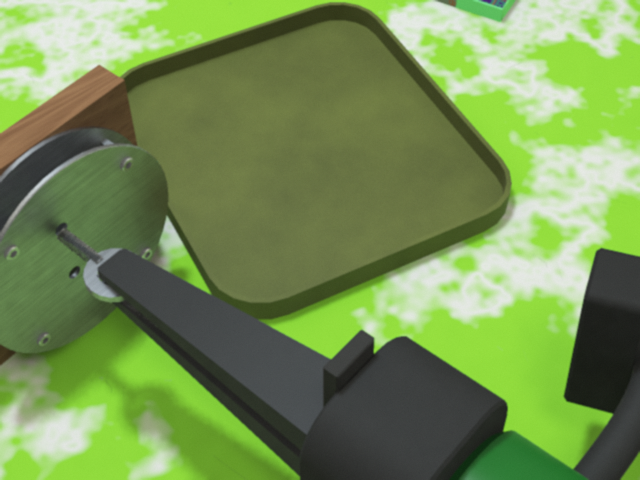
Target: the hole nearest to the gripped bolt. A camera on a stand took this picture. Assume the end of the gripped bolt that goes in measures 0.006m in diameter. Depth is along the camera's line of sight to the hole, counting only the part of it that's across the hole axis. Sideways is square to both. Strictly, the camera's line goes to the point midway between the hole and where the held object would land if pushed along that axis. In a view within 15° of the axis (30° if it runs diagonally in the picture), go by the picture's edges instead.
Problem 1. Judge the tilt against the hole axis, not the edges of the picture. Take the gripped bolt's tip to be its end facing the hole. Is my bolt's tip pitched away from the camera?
No.

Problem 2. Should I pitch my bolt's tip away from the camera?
Yes.
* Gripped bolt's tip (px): [62, 234]
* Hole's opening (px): [61, 229]
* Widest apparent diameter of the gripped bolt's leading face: 15 px
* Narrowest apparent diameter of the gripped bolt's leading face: 8 px
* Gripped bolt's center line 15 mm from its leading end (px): [88, 254]
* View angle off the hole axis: 54°
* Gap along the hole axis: 2.4 mm
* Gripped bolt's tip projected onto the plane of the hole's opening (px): [58, 231]
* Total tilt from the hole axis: 3°
